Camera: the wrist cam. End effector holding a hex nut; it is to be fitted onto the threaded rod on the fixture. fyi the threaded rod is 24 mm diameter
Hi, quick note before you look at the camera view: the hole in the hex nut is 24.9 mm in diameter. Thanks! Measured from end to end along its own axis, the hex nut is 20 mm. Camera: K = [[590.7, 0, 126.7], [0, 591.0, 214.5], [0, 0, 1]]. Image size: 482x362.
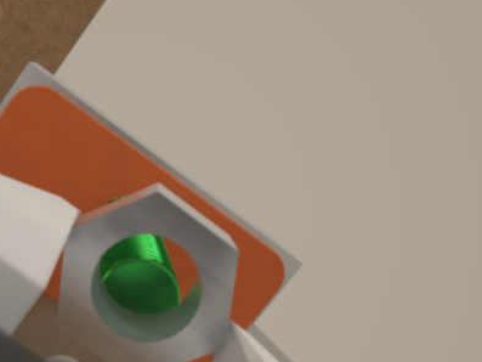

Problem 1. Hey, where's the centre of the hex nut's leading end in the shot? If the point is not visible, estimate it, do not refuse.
x=148, y=267

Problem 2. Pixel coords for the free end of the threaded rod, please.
x=138, y=300

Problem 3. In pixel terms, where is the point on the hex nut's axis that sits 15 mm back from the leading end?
x=146, y=283

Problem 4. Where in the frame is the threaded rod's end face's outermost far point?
x=145, y=336

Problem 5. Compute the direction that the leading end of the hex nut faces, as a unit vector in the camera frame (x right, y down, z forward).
[0.06, -0.15, 0.99]

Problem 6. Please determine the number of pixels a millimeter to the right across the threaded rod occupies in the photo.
3.7

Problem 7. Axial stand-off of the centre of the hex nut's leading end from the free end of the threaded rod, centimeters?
0.6 cm

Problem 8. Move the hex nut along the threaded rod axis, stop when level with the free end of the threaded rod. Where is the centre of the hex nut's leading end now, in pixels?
x=146, y=260

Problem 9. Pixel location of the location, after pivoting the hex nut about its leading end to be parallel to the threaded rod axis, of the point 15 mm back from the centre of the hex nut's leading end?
x=153, y=288

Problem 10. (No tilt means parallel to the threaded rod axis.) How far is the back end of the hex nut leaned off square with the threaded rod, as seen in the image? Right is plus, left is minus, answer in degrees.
-5°

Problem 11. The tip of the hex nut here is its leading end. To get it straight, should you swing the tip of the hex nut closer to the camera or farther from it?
closer

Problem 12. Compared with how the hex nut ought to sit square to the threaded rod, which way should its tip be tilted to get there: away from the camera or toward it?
Toward it

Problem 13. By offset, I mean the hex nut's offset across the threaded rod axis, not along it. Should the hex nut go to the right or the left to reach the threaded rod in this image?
The left

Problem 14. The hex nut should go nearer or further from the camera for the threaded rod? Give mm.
Further, 11 mm.

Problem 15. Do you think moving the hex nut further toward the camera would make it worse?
Yes
